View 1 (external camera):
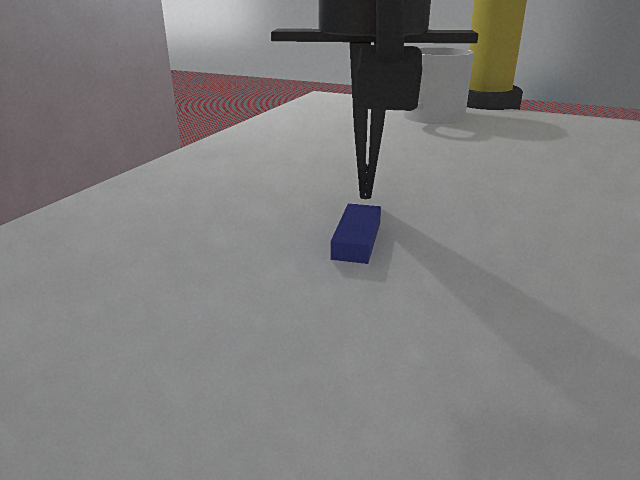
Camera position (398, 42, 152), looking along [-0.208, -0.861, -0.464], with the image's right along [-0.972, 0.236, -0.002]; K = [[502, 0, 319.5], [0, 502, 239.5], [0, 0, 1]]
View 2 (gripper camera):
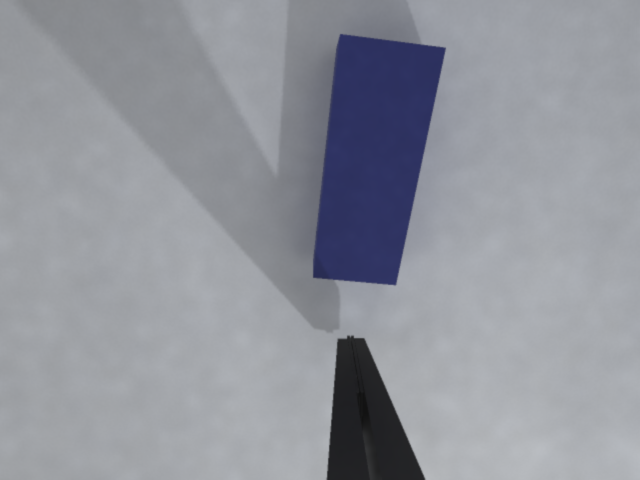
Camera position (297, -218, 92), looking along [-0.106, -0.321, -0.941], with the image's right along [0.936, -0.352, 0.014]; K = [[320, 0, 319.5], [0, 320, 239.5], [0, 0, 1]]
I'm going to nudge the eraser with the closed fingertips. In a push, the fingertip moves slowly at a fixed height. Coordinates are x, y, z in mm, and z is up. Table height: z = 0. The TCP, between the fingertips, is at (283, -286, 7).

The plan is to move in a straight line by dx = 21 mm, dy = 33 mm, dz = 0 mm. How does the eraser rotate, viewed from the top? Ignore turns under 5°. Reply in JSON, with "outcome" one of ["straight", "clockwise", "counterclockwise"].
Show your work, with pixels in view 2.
The push goes from (349, 353) to (384, 242).
In view 2, it goes mostly up.
The center of mass is at (367, 172).
The push's line passes right of the center of mass.
Pushing up, right of the center of mass, turns it counterclockwise.
Answer: {"outcome": "counterclockwise"}
